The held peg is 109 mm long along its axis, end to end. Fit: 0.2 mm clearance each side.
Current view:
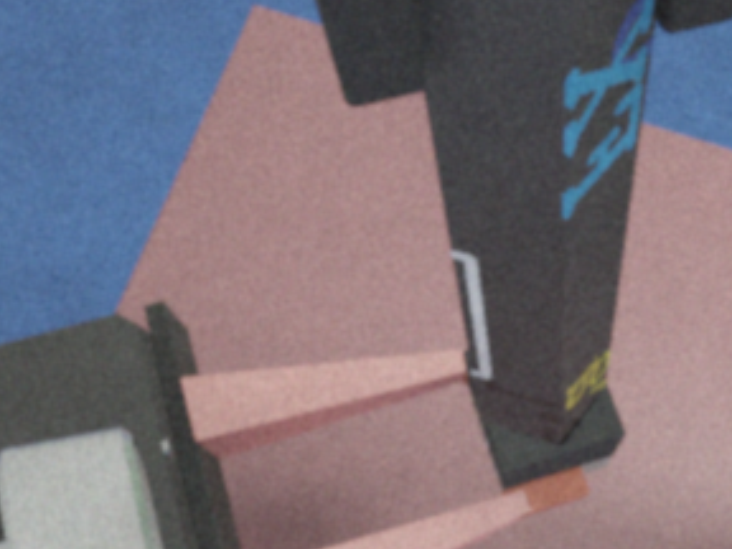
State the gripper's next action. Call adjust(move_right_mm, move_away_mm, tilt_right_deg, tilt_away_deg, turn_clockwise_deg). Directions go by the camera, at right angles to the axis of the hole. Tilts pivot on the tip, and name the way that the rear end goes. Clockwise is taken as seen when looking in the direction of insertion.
adjust(1.6, 8.3, 4, -12, -1)

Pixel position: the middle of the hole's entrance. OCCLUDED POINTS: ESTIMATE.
(543, 391)

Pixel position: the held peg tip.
(536, 387)

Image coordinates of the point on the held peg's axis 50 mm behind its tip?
(533, 235)

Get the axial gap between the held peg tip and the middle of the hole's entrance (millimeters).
28.6 mm

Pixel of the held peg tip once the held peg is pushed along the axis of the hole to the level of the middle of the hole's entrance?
(532, 420)

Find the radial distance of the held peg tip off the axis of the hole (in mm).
8.4 mm
